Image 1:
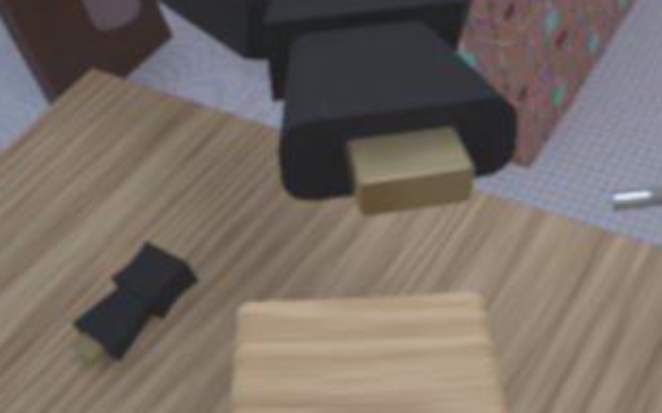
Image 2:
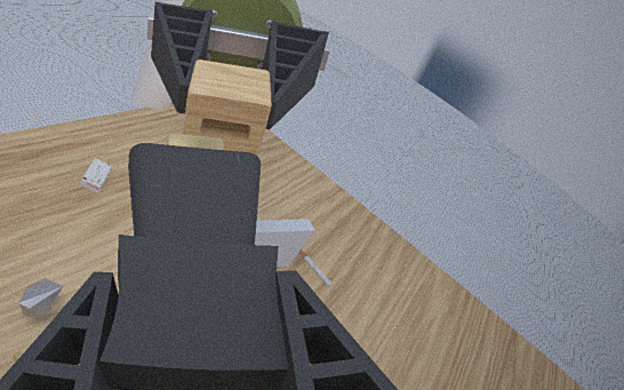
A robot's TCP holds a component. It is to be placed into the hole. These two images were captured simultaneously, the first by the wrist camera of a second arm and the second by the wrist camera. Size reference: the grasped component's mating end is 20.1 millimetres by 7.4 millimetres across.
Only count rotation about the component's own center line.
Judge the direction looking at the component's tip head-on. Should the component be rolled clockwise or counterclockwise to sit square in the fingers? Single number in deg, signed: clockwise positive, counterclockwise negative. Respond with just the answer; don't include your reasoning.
8
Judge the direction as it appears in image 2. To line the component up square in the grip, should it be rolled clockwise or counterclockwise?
counterclockwise
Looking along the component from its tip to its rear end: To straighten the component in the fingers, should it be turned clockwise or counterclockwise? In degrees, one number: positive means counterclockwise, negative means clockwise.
-8
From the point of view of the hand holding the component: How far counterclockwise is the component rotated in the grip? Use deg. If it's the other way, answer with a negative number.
-8
